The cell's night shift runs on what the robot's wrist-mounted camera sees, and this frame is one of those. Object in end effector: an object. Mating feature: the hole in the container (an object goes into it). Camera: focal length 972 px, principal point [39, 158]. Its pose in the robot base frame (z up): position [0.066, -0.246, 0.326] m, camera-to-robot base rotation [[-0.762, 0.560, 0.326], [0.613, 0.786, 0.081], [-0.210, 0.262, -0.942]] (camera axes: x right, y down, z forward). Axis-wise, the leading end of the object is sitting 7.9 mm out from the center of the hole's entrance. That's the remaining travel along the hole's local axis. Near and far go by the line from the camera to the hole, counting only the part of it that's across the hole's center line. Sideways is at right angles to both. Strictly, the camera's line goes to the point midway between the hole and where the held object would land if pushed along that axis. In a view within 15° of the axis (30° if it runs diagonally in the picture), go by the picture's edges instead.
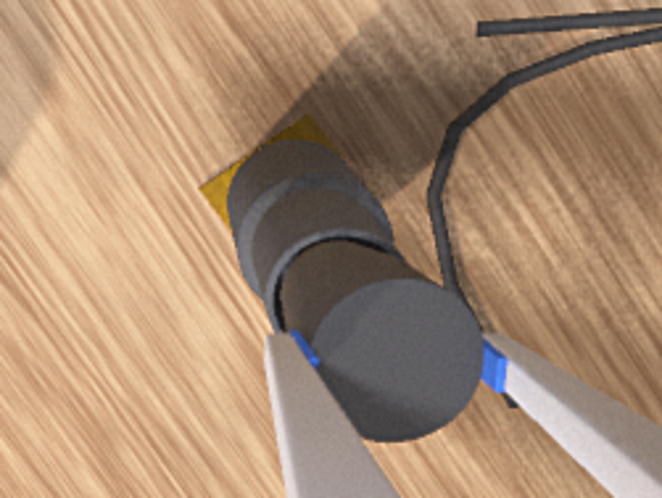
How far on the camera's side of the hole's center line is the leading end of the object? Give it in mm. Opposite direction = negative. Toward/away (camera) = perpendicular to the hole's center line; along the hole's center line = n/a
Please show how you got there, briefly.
Leading end at [334, 292], hole at [341, 300]
Gap along the axis ≈ 7.9 mm
Pushed straight in, it lands at [329, 281]
Its miss has a component of 22.3 px closer to the camera
Scale that way ≈ 3.96 px/mm
Offset = 22.3 / 3.96 = 5.6 mm
Final answer: 5.6

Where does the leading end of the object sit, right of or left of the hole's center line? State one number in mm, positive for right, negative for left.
-0.5

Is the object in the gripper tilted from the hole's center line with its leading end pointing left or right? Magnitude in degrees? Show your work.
Leading end at [334, 292]
30 mm back along its center line: [378, 342]
If it were straight, that would be at [358, 341]
The difference has a component of 17.1 px right
At about 5.02 px/mm, that's 17.1 / 5.02 = 3.4 mm
Its tail end leans asin(3.4 / 30) = 7° that way, so its leading end points left
Final answer: Left, 7°

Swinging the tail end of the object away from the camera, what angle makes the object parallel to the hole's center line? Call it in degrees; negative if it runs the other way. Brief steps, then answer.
Leading end at [334, 292]
30 mm back along its center line: [378, 342]
If it were straight, that would be at [358, 341]
The difference has a component of 8.8 px farther from the camera
At about 4.66 px/mm, that's 8.8 / 4.66 = 1.9 mm
Its tail end leans asin(1.9 / 30) = 4° that way, so its leading end points closer to the camera
Final answer: -4

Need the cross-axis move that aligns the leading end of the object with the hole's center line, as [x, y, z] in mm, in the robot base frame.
[0.5, 5.6, 0.1]

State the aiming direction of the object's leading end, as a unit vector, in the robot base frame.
[0.20, -0.08, -0.98]

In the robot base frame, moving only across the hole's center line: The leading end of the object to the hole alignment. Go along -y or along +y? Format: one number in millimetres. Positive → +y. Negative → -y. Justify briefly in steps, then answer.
Move right ≈ 0.5 mm, along [-0.98, 0.18, -0.10]
Move farther from the camera ≈ 5.6 mm, along [0.18, 0.98, 0.02]
y: 0.5 × 0.18 + 5.6 × 0.98 = 5.6 mm
Final answer: 5.6

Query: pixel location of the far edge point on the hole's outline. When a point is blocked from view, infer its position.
[369, 357]

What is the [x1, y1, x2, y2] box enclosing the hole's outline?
[272, 235, 410, 362]

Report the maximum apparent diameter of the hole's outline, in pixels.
138 px

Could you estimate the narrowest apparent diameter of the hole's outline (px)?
126 px

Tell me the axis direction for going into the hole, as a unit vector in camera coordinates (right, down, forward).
[0.13, -0.20, 0.97]

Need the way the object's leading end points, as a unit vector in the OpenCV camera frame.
[0.00, -0.21, 0.98]
